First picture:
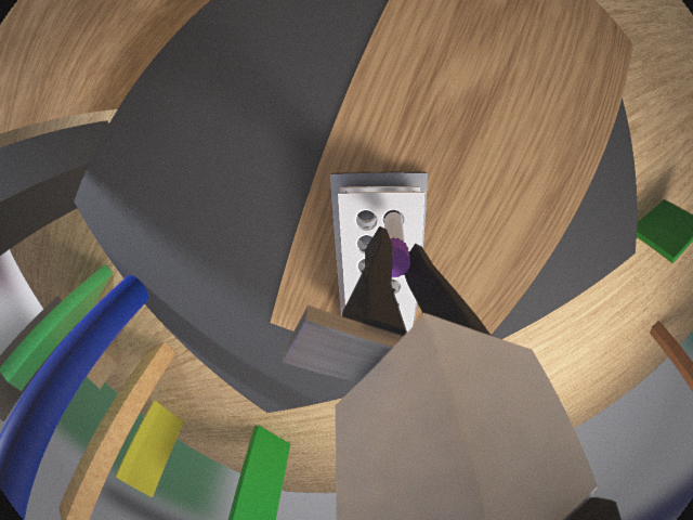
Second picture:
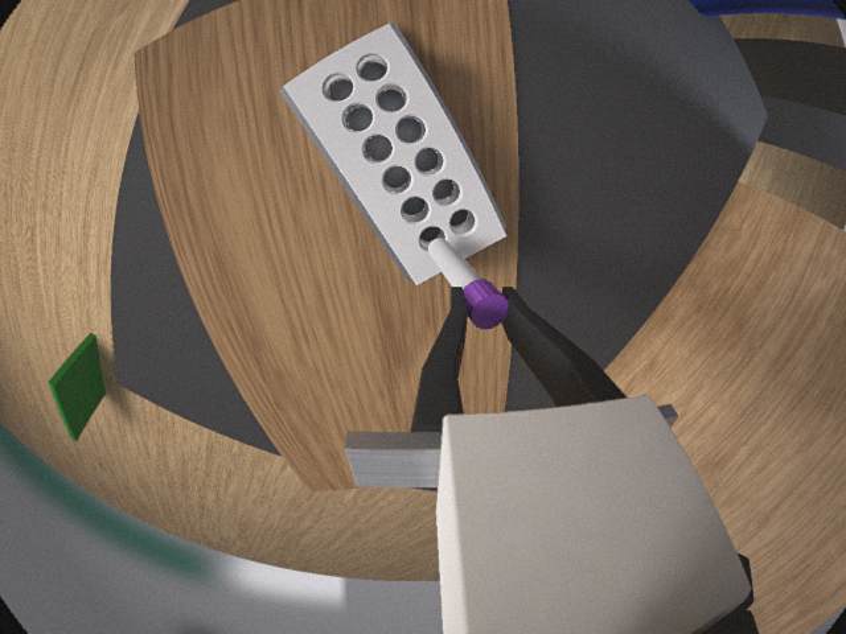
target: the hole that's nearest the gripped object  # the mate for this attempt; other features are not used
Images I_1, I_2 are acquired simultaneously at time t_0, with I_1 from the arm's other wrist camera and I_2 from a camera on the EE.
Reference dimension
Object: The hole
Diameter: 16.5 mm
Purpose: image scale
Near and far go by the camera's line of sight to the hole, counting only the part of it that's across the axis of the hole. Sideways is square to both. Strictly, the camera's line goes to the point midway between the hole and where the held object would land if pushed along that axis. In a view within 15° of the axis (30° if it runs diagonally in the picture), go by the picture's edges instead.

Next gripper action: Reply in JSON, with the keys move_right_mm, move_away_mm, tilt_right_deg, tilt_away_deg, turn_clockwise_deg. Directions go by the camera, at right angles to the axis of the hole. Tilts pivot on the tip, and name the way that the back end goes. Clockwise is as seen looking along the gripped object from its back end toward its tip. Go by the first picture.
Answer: {"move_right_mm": -0.4, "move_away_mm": 3.0, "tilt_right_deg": 4, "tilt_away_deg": 5, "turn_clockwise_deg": 0}
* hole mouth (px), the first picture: (393, 219)
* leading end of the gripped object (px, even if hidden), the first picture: (393, 220)
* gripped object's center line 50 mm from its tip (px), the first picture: (393, 244)
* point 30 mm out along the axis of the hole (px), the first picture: (397, 234)
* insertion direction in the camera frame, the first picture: [0.06, -0.47, 0.88]
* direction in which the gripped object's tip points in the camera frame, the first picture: [0.16, -0.41, 0.90]
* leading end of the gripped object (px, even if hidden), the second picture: (438, 248)
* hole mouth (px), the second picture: (433, 239)
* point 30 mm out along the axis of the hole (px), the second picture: (441, 256)
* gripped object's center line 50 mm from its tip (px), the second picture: (468, 284)
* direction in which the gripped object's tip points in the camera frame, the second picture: [-0.25, -0.52, 0.82]
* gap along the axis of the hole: 9.7 mm
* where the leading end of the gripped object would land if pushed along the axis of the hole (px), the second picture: (436, 242)
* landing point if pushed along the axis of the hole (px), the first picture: (392, 216)

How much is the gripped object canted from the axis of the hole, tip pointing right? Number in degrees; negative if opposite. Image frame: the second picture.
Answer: -6

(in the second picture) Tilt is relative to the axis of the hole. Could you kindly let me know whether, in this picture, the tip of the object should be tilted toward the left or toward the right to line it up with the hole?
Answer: The tip should be tilted toward the right.
